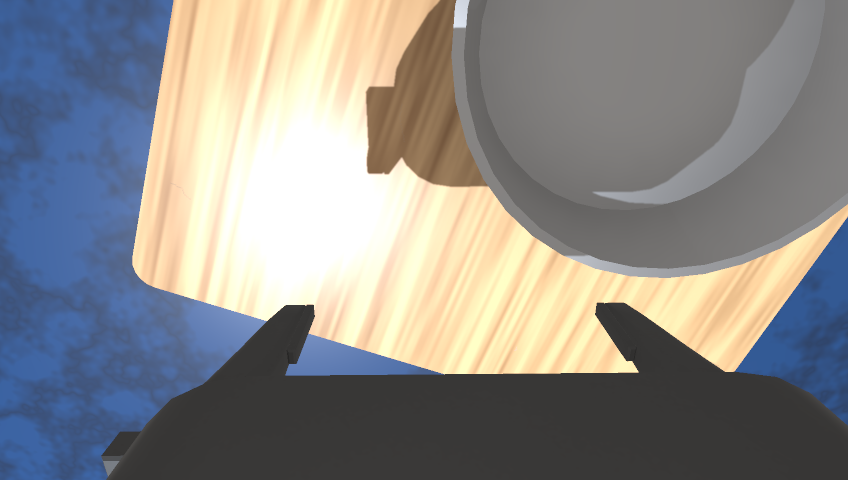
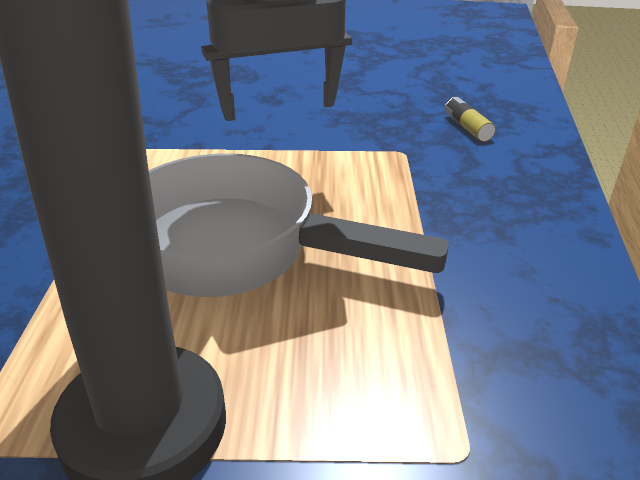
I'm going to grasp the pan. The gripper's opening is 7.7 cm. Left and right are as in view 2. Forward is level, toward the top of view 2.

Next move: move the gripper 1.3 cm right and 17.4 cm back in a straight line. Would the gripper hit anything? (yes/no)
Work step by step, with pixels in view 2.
Path of the gripper's tip: [280, 113] to [287, 233]
Height above the table: 7.1 cm to 7.1 cm
Nothing is in the way.
Answer: no
